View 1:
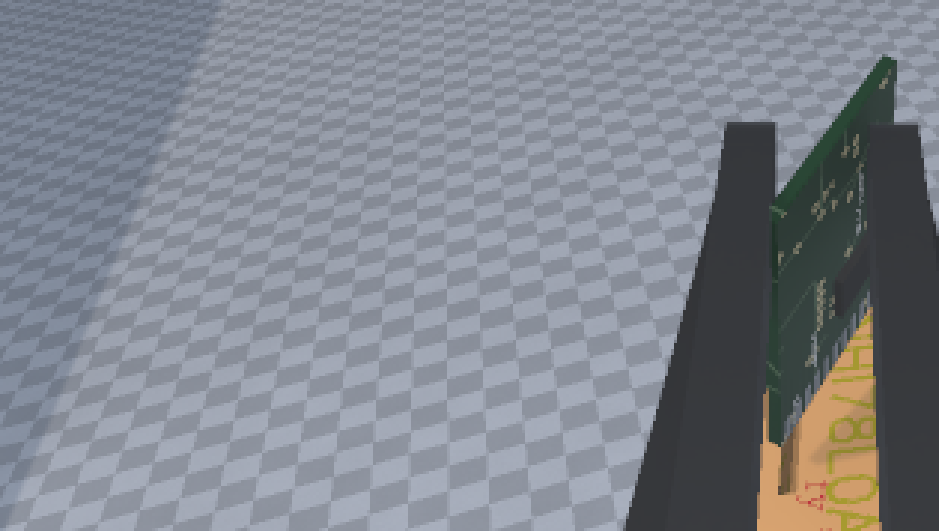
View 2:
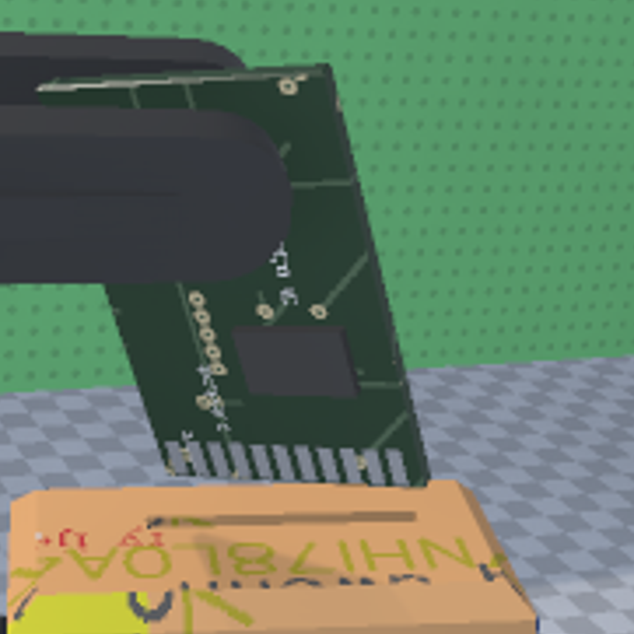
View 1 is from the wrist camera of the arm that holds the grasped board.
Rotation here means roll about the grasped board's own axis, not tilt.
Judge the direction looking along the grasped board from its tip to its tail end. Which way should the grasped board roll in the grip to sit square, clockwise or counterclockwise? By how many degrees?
clockwise, 29.7 deg
